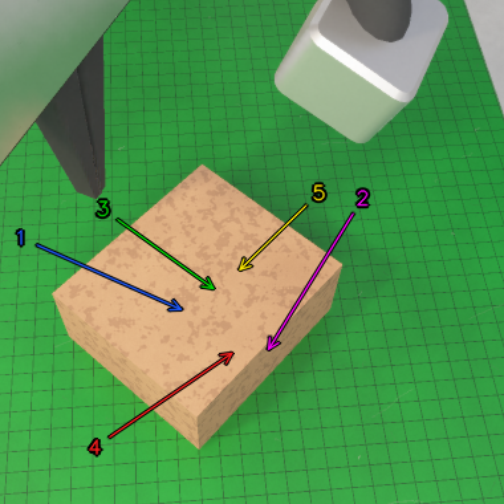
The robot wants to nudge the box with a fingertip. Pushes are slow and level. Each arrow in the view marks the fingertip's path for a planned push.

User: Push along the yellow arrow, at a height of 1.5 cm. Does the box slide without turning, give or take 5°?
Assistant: Yes
